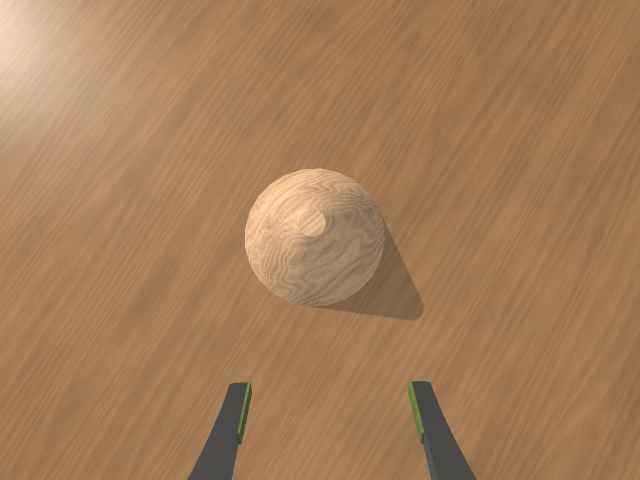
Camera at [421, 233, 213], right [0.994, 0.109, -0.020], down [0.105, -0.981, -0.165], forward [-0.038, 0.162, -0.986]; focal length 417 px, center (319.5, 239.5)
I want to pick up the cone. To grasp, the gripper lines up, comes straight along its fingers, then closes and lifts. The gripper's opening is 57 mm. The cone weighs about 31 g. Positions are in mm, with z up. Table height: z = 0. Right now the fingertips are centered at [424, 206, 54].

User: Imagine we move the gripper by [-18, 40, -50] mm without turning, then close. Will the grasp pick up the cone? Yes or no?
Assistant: No

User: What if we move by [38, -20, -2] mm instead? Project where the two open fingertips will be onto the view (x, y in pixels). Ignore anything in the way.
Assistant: [350, 455] and [510, 455]

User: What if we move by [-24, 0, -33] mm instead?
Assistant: [211, 367] and [340, 366]
